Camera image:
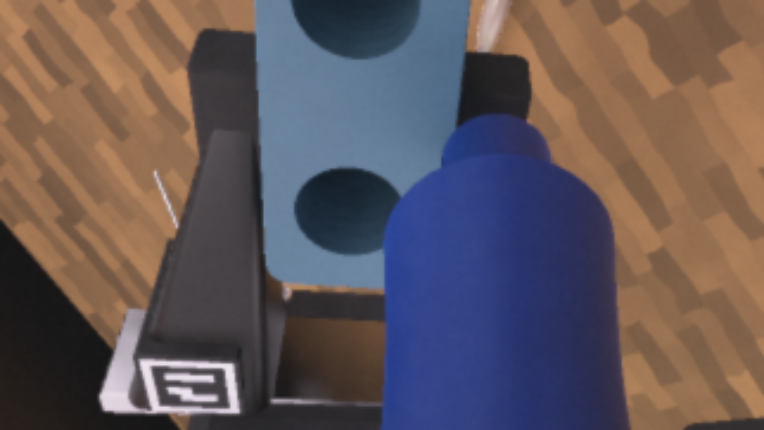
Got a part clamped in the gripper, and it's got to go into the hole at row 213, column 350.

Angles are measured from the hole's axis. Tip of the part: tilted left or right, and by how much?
Right by 1.9°
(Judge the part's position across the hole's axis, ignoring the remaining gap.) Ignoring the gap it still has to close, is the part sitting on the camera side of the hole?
Yes
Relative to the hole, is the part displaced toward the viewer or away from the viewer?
Toward the viewer
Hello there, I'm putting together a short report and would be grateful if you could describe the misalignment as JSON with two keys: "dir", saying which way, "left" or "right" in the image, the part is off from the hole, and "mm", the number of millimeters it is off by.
{"dir": "right", "mm": 20}
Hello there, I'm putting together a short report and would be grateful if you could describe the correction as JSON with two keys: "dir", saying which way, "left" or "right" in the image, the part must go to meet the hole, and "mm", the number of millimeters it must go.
{"dir": "left", "mm": 20}
